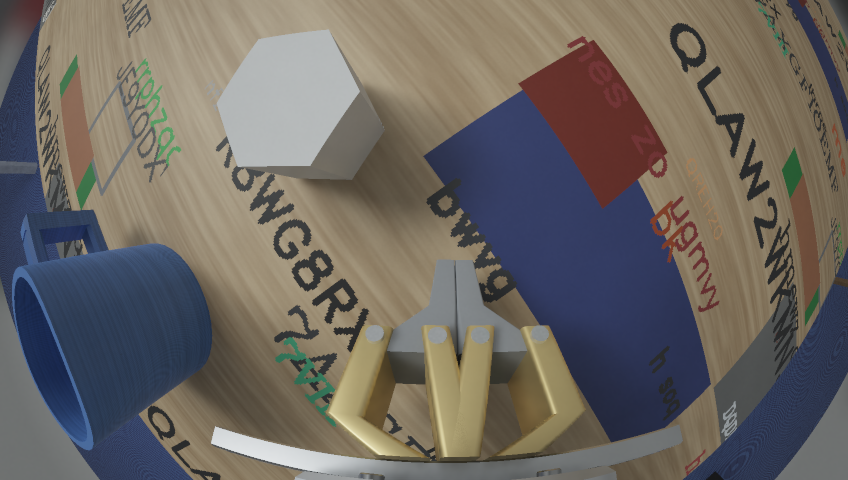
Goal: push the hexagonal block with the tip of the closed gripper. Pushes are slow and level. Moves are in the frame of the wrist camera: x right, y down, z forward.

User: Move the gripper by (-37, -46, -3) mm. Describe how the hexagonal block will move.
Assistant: It slides along with almost no turn.

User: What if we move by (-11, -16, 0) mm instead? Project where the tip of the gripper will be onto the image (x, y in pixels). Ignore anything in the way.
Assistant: (420, 236)

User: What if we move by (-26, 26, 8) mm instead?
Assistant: (377, 350)

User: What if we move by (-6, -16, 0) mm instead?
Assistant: (433, 233)
